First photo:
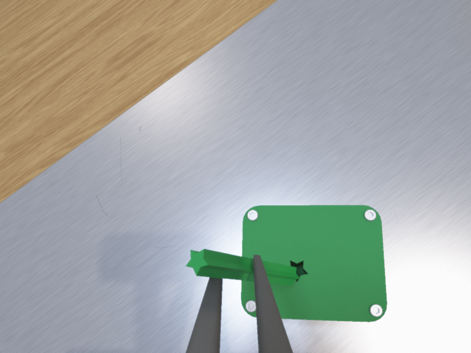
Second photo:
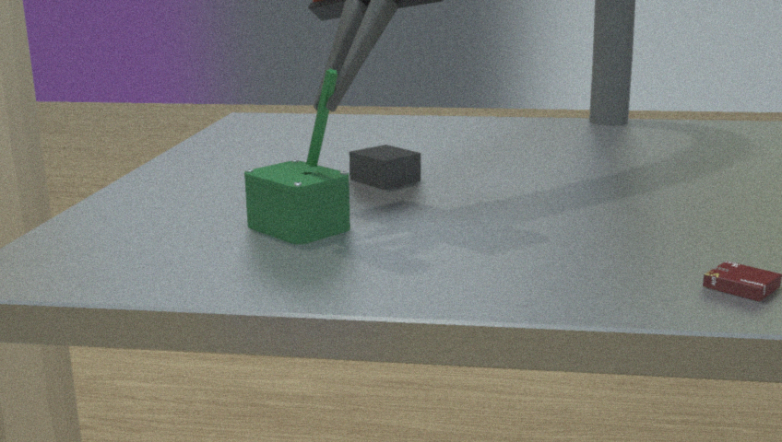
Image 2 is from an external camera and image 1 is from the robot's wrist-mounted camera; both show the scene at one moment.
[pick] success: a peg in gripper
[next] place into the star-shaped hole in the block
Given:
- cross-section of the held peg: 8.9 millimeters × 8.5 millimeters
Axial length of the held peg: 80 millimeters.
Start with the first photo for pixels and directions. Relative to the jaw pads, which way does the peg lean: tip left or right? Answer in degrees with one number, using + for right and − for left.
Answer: 29
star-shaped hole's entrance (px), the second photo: (307, 173)
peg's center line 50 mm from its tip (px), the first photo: (241, 267)
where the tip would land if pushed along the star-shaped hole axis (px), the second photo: (312, 173)
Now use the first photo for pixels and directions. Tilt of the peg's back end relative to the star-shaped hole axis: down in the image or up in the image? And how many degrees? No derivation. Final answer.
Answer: up, 1 degree
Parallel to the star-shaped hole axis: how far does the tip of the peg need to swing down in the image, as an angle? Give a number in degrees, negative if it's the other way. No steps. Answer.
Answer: -1
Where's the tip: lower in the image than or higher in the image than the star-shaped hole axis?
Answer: lower
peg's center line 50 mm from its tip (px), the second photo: (324, 107)
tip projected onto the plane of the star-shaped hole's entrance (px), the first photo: (291, 276)
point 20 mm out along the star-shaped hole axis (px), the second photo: (306, 148)
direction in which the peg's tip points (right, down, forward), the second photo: [-0.24, 0.81, 0.53]
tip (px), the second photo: (311, 164)
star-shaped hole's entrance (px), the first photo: (296, 269)
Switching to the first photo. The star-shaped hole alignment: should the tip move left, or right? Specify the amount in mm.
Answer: right, 3 mm
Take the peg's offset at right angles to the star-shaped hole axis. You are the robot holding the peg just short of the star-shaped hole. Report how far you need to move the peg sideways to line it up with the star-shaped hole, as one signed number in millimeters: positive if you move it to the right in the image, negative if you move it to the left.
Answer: +3 mm
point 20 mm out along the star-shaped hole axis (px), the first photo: (296, 267)
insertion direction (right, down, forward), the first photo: [0.16, 0.27, 0.95]
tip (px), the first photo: (291, 275)
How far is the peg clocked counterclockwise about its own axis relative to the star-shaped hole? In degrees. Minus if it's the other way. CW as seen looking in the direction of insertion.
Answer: 2
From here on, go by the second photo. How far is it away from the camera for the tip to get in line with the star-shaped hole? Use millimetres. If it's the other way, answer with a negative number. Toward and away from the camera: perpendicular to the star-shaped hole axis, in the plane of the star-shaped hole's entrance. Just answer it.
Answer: 0
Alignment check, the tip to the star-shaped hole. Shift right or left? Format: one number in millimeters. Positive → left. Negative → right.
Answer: 4
